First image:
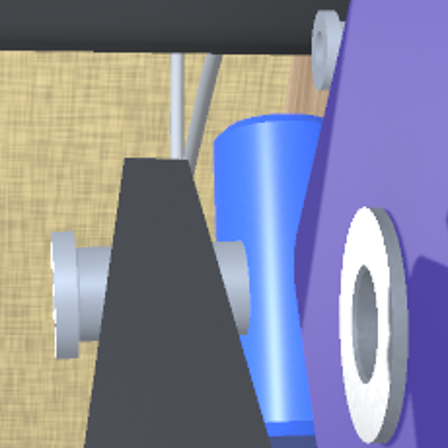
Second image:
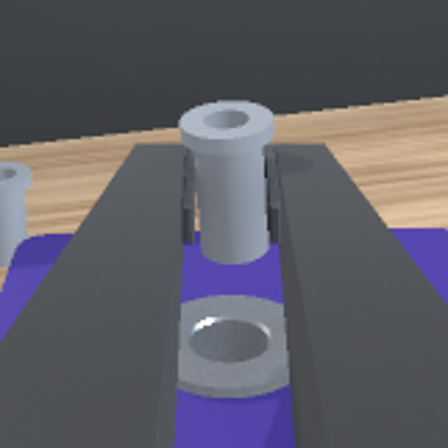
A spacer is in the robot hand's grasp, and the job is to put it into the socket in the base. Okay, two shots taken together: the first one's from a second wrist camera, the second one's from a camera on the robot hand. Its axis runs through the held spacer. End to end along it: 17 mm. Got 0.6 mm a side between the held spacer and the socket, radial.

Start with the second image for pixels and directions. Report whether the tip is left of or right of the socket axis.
Right

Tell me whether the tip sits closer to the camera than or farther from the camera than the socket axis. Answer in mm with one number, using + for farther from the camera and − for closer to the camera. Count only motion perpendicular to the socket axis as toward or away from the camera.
3.2

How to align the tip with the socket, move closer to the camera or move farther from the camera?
Closer

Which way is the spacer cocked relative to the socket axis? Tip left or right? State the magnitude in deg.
Right, 3°

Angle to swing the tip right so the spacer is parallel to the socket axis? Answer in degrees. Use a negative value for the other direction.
-3

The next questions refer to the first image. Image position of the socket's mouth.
(364, 324)

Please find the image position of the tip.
(243, 287)

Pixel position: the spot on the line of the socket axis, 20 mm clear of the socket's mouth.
(140, 321)

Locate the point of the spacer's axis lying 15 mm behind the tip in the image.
(76, 294)

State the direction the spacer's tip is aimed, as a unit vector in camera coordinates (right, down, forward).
[1.00, -0.04, 0.02]

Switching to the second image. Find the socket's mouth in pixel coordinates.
(229, 338)

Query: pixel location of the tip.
(235, 246)

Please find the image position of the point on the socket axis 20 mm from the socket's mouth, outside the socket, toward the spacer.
(227, 187)

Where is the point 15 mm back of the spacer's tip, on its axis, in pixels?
(227, 134)

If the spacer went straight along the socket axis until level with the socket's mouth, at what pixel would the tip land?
(236, 324)

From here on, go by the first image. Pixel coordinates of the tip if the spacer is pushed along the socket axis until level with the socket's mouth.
(361, 289)

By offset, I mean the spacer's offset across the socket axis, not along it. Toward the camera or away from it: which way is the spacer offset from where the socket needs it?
Away

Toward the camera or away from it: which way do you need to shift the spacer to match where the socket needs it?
Toward
